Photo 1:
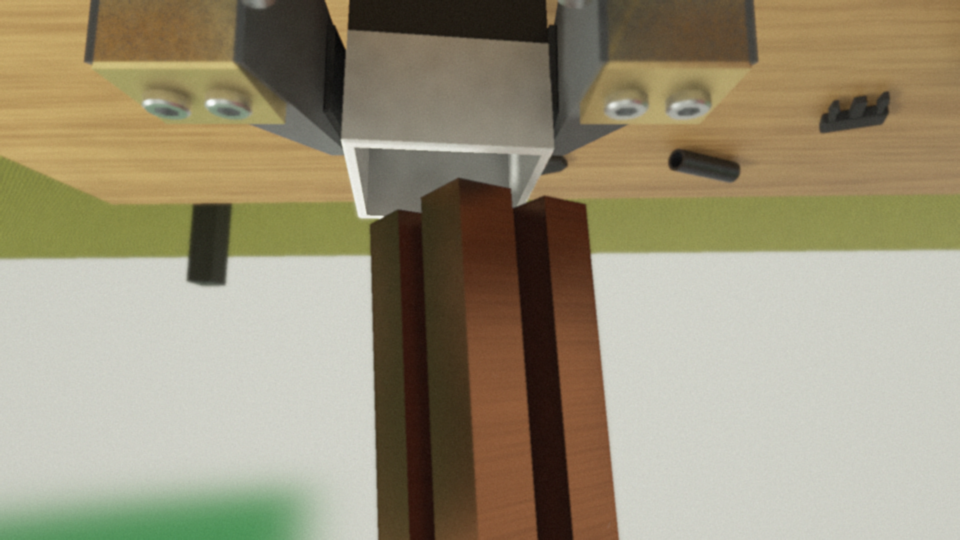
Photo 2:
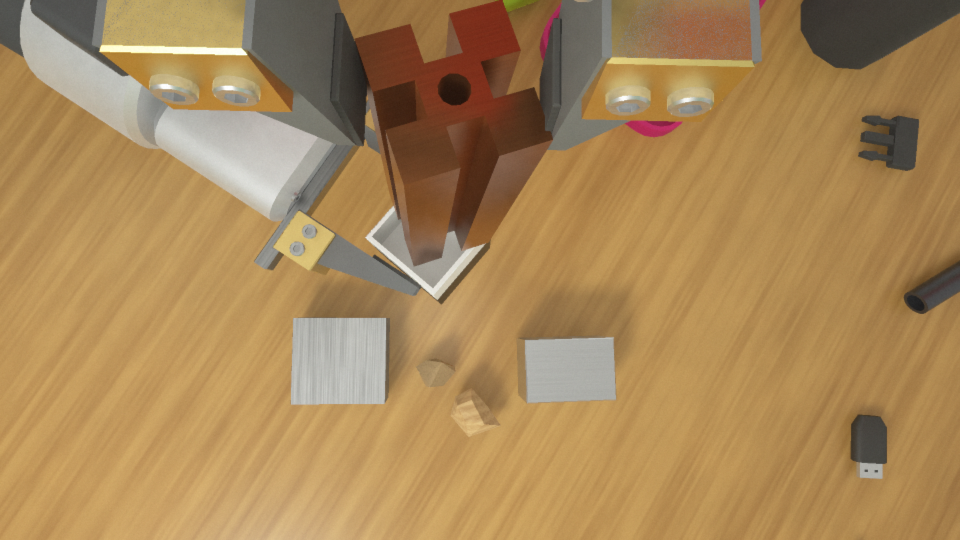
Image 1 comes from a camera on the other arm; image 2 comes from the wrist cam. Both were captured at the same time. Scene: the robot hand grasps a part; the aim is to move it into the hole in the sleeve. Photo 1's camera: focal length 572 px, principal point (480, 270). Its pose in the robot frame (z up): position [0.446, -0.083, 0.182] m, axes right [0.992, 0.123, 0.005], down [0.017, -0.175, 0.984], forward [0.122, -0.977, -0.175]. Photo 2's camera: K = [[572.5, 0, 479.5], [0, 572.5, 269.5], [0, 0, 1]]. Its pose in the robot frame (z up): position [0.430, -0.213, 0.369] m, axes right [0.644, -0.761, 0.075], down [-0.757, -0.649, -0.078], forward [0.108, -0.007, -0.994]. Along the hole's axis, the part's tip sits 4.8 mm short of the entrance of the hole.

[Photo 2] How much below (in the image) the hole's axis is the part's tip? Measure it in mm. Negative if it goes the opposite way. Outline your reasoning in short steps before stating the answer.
Tip at (439, 217), hole at (428, 231)
Gap along the axis ≈ 4.8 mm
Pushed straight in, it lands at (439, 220)
Its miss has a component of 11.3 px toward the top of the picture
Scale that way ≈ 2.51 px/mm
Offset = 11.3 / 2.51 = 4.5 mm
Final answer: -4.5

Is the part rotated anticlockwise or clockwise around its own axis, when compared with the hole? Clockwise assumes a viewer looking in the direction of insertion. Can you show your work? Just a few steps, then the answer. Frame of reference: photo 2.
Across its tip, its midline runs from (401, 229) to (476, 206)
Matched to the hole, that would run from (413, 246) to (464, 189)
So it's rolled about 31° clockwise
Final answer: Clockwise

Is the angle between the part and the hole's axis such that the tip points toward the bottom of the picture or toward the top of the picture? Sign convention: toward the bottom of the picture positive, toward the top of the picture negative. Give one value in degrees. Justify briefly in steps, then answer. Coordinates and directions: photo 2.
Tip at (439, 217)
50 mm back along its center line: (443, 180)
If it were straight, that would be at (427, 179)
The difference has a component of 1.2 px toward the bottom of the picture
At about 3.27 px/mm, that's 1.2 / 3.27 = 0.4 mm
Its rear end leans asin(0.4 / 50) = 0° that way
Final answer: 0

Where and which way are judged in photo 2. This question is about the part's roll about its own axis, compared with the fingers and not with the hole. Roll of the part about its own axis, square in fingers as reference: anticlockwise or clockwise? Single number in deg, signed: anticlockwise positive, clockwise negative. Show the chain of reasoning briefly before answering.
Across its tip, its midline runs from (401, 229) to (476, 206)
Square in the fingers, that would run from (399, 215) to (478, 219)
So it's rolled about 20° anticlockwise
Final answer: 20

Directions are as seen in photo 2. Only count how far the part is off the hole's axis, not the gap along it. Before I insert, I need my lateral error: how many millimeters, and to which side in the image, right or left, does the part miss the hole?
4.3 mm, right

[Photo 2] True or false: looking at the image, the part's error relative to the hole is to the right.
True

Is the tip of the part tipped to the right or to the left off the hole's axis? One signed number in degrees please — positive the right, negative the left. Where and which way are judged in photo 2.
-5

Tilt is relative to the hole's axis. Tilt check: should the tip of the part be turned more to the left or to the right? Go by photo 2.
right
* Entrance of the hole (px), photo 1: (443, 189)
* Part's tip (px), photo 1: (475, 214)
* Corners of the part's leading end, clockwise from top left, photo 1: (369, 223), (458, 177), (586, 203), (487, 239)
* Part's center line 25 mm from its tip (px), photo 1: (483, 343)
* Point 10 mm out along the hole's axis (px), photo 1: (443, 237)
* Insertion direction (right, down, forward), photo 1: [-0.01, -0.96, 0.27]
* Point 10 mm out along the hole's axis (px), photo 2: (426, 226)
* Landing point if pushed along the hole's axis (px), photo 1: (475, 190)

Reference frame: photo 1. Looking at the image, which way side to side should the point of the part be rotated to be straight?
Right

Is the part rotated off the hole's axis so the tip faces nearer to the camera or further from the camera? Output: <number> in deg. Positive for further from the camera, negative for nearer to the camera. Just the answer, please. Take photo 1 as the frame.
-5

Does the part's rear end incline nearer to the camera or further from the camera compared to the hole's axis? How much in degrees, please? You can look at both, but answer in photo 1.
Further, 5°
